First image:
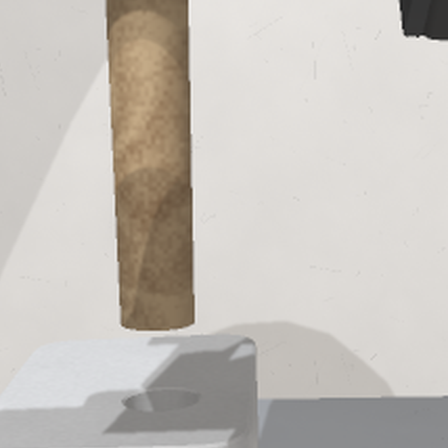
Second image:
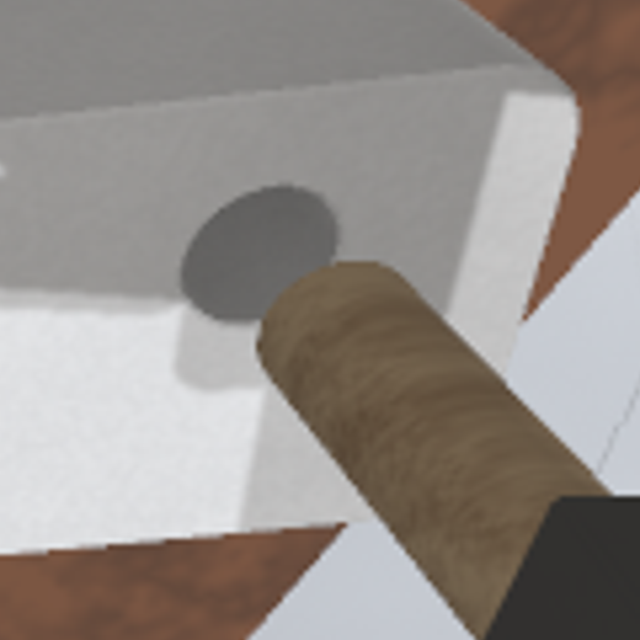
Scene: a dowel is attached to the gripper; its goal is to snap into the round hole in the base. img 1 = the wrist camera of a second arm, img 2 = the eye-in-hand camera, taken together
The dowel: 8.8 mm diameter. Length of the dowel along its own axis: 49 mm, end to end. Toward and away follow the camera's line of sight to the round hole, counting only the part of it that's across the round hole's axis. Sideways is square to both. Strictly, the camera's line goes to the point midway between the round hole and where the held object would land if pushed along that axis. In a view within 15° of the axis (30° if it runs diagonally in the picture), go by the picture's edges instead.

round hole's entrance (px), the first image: [161, 398]
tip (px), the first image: [157, 322]
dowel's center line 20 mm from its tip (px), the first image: [151, 144]
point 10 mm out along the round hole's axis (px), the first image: [156, 318]
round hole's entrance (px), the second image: [261, 258]
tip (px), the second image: [334, 328]
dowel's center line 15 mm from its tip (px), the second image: [446, 456]
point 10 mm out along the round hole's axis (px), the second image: [327, 336]
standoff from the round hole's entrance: 9.6 mm
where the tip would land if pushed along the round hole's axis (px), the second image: [271, 254]
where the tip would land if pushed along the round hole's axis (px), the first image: [163, 400]
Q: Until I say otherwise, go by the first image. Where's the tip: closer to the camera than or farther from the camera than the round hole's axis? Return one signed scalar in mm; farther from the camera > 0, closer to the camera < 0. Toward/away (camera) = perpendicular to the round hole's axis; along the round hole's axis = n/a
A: -0.6
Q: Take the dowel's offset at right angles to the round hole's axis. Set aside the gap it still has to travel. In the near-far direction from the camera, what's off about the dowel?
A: It's too near the camera.
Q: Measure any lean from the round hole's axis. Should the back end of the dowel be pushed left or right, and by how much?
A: Left, 2°
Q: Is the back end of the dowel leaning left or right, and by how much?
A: Right, 2°
